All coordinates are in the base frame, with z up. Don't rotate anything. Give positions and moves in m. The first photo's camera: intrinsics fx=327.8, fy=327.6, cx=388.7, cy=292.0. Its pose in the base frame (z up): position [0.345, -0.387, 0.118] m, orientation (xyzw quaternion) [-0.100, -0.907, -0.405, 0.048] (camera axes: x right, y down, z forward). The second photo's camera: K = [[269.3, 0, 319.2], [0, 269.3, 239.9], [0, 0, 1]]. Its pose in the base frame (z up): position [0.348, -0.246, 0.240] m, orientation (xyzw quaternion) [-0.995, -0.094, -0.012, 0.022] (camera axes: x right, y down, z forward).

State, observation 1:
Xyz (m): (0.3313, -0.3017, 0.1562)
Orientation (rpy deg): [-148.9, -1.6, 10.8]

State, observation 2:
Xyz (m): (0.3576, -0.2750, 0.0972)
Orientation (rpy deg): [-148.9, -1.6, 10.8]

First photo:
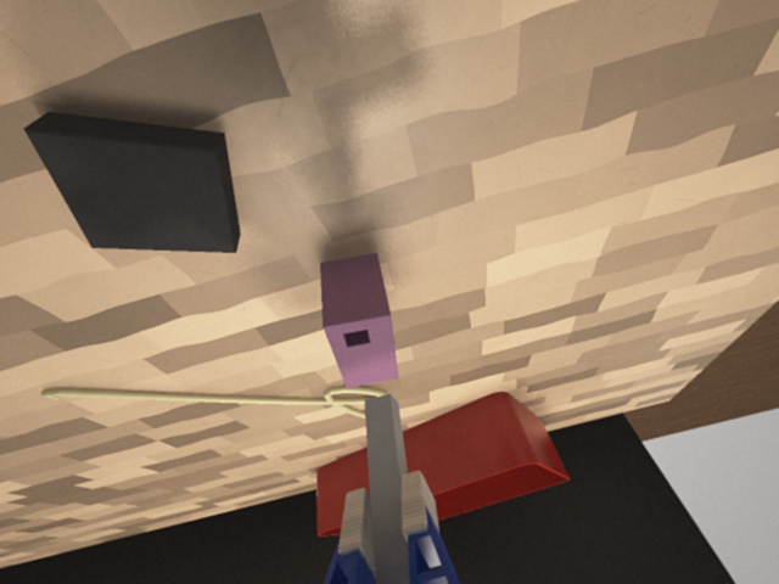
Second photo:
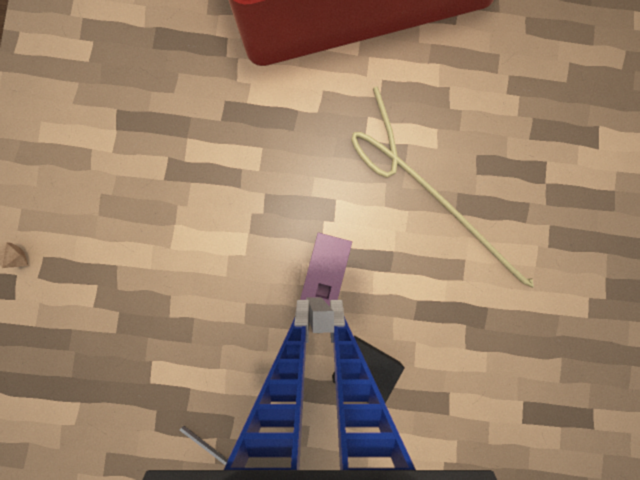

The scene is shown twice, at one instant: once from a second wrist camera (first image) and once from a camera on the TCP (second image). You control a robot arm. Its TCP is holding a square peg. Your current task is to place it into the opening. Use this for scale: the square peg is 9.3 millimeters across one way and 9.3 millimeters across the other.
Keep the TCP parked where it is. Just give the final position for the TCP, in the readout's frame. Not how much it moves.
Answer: (0.3576, -0.2750, 0.0972)
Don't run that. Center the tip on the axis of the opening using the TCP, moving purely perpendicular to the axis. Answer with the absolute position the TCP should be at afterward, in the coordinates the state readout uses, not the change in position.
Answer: (0.3641, -0.2699, 0.0972)
